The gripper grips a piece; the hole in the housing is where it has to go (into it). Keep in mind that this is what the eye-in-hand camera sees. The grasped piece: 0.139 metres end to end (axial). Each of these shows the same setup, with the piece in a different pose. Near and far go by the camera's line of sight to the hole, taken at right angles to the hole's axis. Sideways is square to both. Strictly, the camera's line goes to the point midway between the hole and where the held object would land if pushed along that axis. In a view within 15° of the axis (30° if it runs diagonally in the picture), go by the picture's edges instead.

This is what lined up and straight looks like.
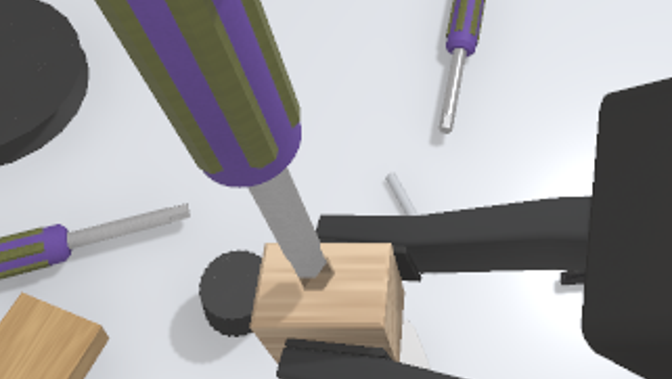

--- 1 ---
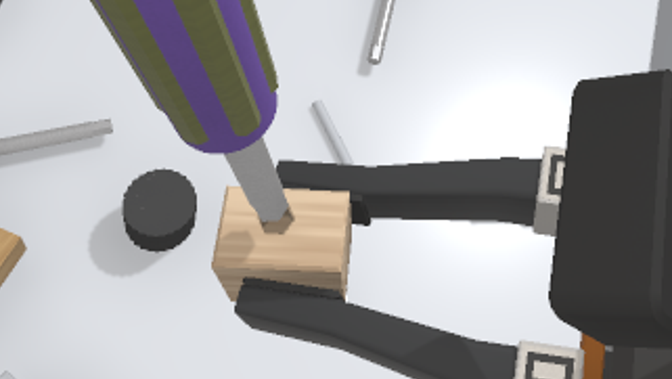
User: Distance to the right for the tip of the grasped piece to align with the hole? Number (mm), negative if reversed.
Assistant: 0.1
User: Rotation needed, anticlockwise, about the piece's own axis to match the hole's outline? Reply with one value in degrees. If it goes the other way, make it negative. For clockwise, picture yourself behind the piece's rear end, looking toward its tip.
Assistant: -7
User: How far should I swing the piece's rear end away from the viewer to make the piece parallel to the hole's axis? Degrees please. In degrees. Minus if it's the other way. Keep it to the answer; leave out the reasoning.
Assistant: 0
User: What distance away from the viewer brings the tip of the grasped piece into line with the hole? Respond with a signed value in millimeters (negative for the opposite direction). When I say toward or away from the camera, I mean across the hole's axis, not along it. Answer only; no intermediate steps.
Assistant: 0.0

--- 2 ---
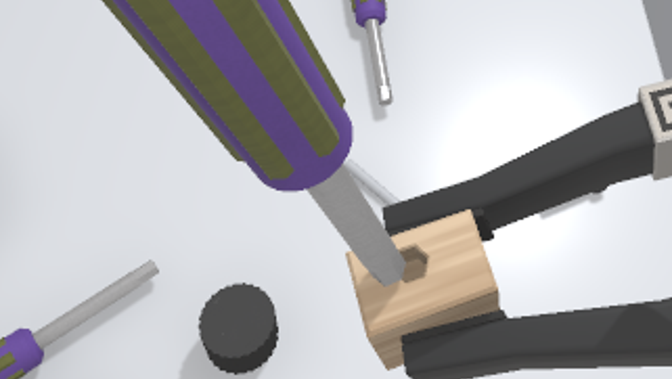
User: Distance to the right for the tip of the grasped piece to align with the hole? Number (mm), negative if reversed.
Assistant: 5.0
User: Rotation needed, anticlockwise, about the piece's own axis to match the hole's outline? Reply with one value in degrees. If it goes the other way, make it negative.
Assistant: -2
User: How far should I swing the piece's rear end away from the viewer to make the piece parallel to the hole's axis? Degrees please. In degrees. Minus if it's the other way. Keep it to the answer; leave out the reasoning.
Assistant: -8

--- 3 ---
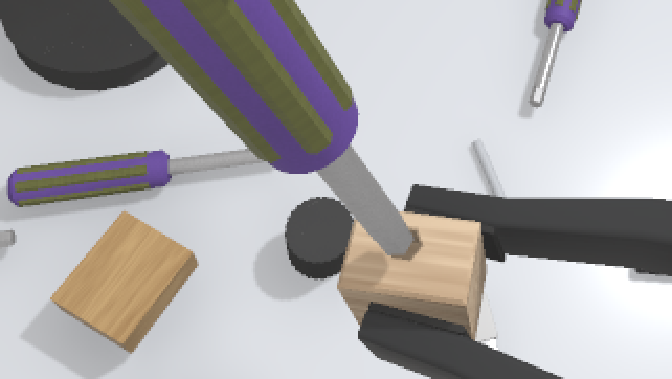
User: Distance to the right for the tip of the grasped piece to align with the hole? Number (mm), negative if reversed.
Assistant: 1.2
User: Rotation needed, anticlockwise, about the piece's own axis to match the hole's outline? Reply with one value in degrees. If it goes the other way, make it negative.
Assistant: -9
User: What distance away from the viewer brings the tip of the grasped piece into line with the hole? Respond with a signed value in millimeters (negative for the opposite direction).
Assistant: 1.4

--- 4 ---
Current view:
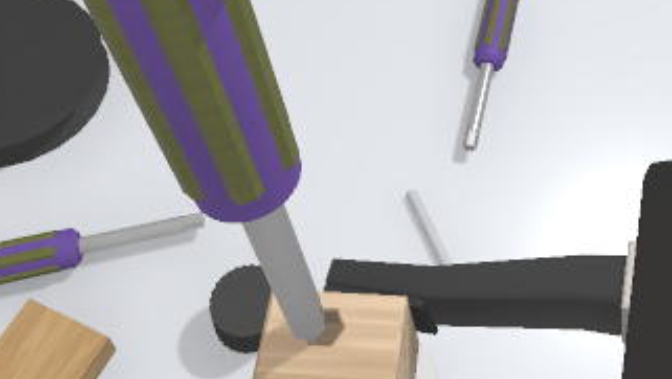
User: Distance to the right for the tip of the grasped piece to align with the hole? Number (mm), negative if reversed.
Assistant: 2.5
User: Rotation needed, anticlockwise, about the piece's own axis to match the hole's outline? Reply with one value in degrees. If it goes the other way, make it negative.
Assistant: 11
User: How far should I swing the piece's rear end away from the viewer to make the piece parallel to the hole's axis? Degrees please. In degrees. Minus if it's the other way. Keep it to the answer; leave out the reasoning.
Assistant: -7
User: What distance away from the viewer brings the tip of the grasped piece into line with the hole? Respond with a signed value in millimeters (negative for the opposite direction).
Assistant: -2.0

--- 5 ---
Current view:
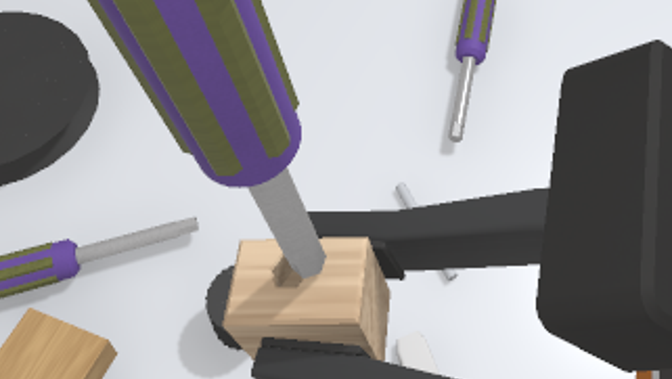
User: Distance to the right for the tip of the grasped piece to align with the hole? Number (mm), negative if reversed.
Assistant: -4.9
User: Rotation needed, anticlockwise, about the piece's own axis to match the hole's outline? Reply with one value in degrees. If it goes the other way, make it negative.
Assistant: -20
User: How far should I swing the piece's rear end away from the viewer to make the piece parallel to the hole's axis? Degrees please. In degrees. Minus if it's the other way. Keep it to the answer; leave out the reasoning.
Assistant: 3

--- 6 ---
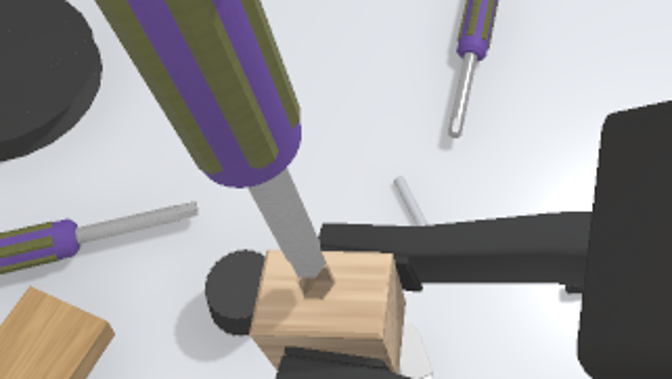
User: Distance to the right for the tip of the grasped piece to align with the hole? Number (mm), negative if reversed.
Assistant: -0.8
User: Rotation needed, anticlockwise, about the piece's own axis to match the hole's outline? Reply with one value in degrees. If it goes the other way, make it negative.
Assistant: -2
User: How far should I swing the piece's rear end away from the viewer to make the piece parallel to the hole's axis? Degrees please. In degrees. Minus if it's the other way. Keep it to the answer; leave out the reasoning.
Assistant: 0
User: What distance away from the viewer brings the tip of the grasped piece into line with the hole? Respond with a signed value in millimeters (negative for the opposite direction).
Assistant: -1.4

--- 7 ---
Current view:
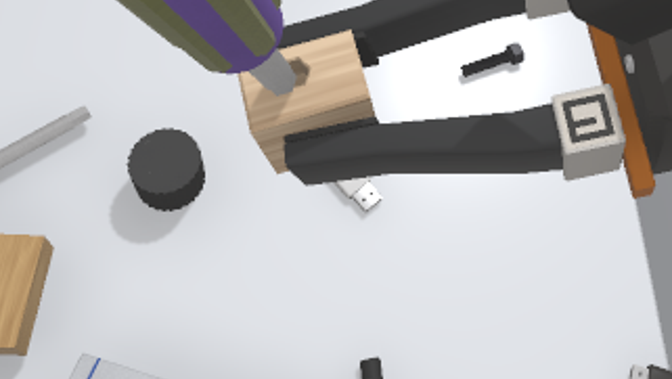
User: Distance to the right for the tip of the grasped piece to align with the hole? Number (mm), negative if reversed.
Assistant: 3.6
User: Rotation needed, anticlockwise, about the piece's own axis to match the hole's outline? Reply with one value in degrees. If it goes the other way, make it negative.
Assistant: 0
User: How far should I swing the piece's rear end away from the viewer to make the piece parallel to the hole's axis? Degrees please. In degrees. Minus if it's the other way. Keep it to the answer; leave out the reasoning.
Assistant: 12
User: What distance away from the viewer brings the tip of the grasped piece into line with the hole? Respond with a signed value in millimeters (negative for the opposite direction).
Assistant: 1.2
